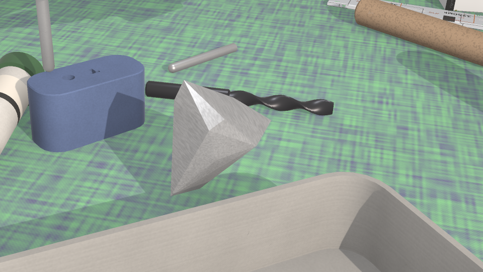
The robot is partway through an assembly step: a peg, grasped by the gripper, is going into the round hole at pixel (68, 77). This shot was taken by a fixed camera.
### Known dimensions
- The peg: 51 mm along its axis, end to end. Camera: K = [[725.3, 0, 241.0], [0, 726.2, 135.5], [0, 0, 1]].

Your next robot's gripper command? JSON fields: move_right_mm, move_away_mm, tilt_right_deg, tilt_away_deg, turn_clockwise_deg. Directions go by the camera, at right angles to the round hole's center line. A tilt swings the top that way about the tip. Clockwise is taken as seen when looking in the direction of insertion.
{"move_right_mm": 8.3, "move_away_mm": -7.4, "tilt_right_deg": 1, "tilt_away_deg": 2, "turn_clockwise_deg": 0}
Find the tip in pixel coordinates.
(49, 71)
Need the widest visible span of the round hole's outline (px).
13
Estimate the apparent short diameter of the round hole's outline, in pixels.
5
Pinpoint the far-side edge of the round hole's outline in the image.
(68, 74)
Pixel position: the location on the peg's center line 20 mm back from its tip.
(45, 30)
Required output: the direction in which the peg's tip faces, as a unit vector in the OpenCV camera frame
[-0.05, 0.85, 0.52]
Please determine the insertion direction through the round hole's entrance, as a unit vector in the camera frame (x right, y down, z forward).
[-0.06, 0.87, 0.49]
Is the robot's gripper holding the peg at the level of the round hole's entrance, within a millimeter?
Yes
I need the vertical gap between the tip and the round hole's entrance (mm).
0.2
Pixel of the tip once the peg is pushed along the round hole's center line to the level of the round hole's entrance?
(49, 71)
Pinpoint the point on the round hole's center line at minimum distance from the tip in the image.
(68, 77)
